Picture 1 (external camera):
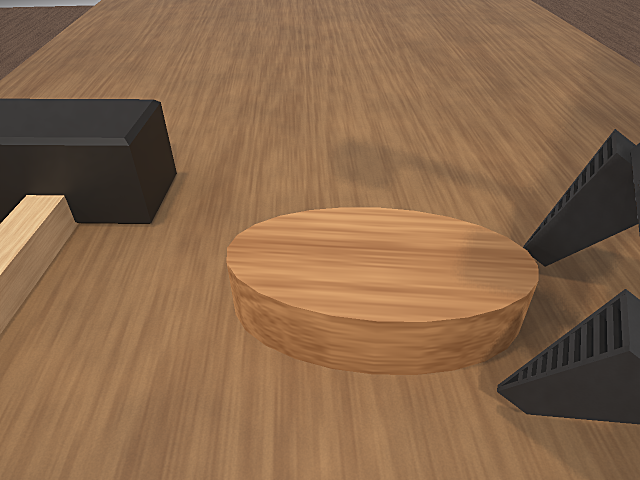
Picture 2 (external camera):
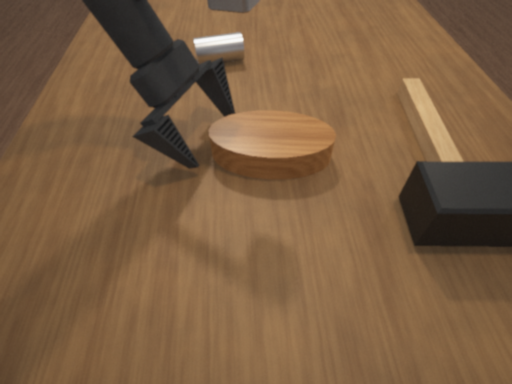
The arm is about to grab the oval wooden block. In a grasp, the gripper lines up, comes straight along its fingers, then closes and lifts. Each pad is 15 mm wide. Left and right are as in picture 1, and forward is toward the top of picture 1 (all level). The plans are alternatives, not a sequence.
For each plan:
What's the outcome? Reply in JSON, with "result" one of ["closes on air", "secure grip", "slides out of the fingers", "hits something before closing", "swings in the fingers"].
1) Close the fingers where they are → {"result": "slides out of the fingers"}
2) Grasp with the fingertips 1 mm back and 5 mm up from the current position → {"result": "slides out of the fingers"}
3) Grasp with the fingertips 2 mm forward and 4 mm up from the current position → {"result": "slides out of the fingers"}
